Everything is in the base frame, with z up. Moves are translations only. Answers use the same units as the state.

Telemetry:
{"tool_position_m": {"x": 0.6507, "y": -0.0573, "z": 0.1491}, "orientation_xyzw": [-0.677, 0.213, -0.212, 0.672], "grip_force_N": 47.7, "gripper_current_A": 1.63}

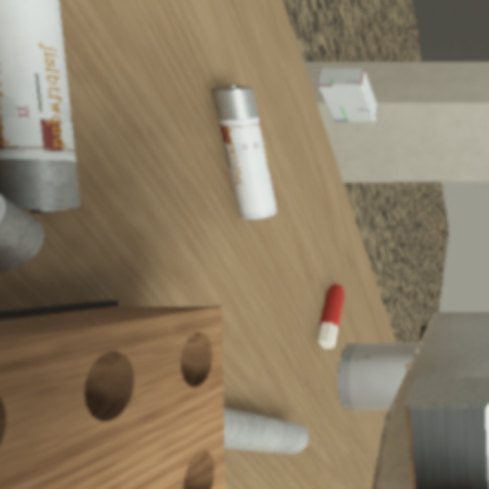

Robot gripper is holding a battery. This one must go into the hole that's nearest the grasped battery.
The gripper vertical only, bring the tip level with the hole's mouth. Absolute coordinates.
{"x": 0.6507, "y": -0.0573, "z": 0.0863}
